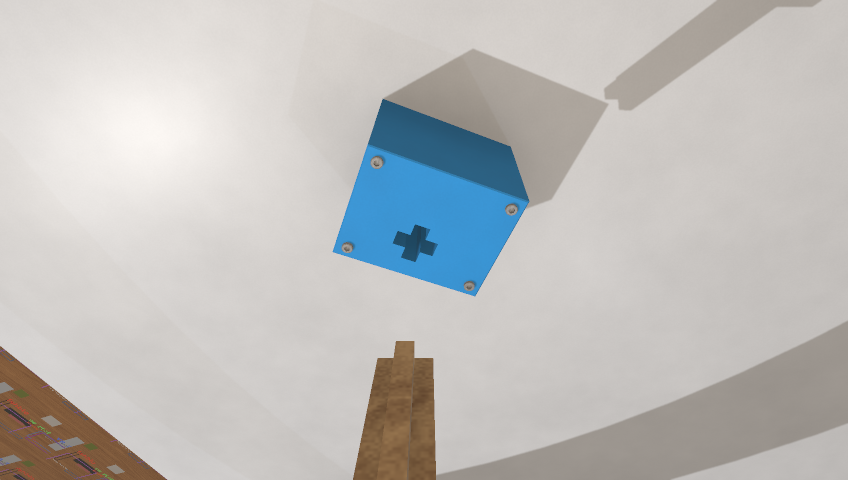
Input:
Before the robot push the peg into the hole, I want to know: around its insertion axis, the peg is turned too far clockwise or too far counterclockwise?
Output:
Too far counterclockwise

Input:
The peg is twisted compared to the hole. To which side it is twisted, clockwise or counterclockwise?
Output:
Counterclockwise

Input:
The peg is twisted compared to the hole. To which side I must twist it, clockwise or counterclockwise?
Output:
Clockwise

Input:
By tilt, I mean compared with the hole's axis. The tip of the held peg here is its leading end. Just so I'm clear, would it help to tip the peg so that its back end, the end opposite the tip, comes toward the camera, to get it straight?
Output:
No

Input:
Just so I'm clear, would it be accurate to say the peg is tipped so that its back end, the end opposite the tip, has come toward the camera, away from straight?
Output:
Yes
